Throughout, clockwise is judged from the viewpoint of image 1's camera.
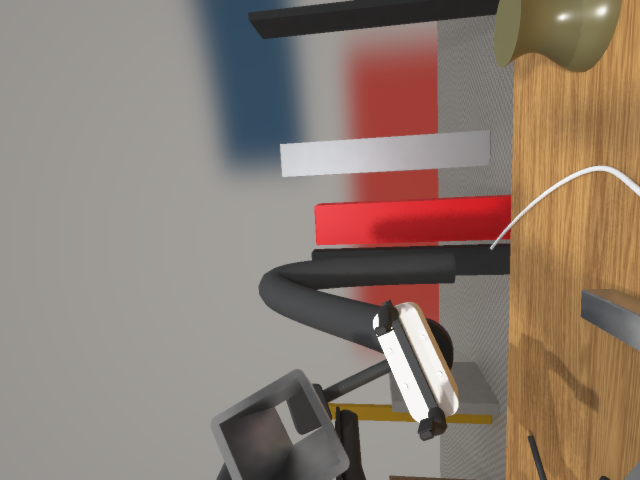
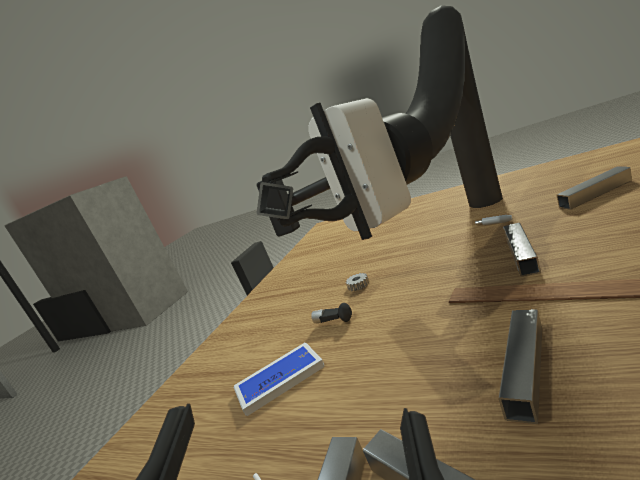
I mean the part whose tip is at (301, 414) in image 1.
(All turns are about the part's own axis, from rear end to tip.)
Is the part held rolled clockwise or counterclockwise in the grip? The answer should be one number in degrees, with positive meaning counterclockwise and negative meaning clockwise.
30.8
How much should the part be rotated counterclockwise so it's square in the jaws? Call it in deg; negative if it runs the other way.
-30.8
